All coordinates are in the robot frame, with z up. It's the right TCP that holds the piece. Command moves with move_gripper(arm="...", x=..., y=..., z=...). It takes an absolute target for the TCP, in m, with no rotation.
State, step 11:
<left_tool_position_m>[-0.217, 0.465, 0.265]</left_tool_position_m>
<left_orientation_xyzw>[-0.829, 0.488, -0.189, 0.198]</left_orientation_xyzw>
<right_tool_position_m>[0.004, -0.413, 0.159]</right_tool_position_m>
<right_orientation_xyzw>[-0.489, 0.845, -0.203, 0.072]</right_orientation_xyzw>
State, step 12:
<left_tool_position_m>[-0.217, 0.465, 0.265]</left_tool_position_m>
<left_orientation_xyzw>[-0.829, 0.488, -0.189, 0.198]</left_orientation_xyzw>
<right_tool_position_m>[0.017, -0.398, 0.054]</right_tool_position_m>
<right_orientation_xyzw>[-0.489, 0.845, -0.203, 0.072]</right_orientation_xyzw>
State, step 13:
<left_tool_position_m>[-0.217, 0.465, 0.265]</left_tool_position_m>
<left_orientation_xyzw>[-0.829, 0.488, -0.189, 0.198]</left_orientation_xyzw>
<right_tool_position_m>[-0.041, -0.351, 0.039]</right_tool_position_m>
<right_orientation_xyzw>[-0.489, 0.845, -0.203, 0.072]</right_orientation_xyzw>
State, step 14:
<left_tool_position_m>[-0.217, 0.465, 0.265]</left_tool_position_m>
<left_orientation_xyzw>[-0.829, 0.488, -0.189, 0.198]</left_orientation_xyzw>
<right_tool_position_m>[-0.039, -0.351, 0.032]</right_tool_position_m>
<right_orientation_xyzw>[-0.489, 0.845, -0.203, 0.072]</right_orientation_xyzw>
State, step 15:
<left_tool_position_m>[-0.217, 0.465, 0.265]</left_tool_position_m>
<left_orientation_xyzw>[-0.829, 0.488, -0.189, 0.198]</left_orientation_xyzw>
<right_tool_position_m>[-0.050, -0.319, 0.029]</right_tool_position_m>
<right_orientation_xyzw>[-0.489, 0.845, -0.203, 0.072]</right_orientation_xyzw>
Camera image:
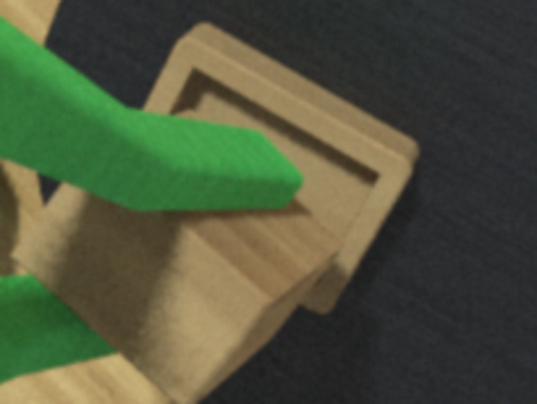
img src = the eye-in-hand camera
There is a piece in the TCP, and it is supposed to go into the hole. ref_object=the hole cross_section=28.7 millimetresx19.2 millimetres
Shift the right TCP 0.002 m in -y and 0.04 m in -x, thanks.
move_gripper(arm="right", x=-0.090, y=-0.321, z=0.029)
